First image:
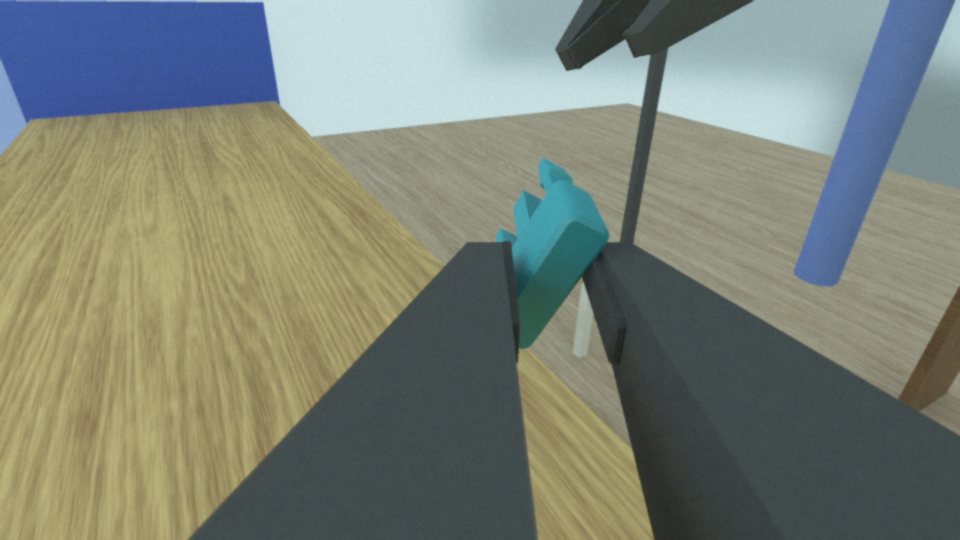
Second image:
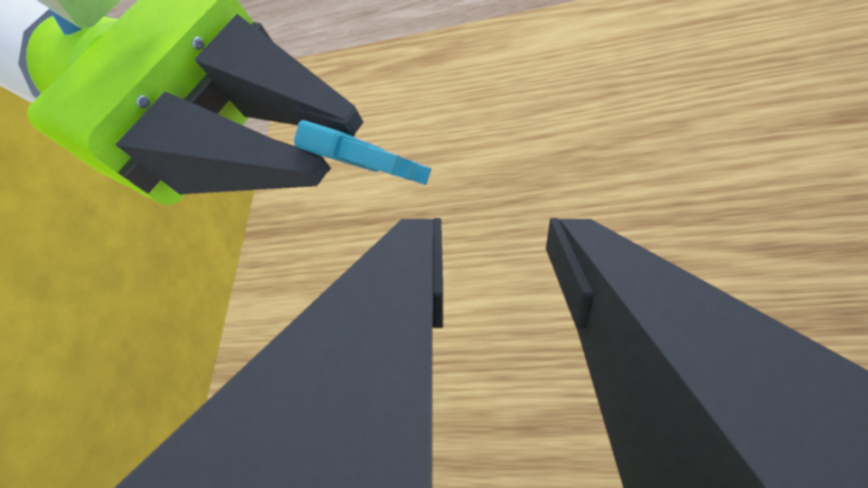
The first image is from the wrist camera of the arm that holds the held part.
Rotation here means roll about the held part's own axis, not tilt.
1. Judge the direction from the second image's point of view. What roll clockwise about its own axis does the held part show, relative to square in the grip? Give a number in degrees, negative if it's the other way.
-27.9

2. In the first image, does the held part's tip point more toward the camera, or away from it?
away

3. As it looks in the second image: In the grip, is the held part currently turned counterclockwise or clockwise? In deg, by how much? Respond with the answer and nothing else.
27.9° counterclockwise
